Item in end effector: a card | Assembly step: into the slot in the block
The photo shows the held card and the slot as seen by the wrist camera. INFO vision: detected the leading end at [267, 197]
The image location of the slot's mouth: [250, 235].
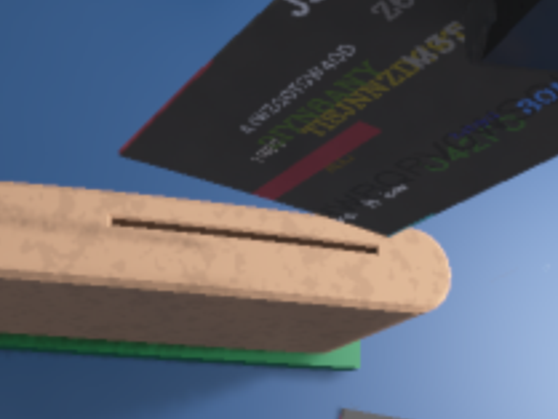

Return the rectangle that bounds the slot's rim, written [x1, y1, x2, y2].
[115, 217, 373, 252]
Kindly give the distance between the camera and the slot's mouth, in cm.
15.2 cm
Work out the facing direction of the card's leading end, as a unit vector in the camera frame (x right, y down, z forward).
[-0.55, 0.24, 0.80]
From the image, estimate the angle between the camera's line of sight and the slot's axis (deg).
26°
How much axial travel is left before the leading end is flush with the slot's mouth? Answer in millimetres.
23.7 mm
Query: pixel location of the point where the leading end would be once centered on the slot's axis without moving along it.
[294, 192]
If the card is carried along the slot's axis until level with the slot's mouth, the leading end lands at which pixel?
[227, 240]
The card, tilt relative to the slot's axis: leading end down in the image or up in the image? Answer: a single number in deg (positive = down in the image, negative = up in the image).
+5
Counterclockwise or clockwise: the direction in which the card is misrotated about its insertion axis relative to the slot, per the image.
clockwise
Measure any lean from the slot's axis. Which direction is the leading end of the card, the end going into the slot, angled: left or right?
left
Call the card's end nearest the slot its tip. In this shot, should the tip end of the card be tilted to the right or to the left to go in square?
It should be tilted to the right.
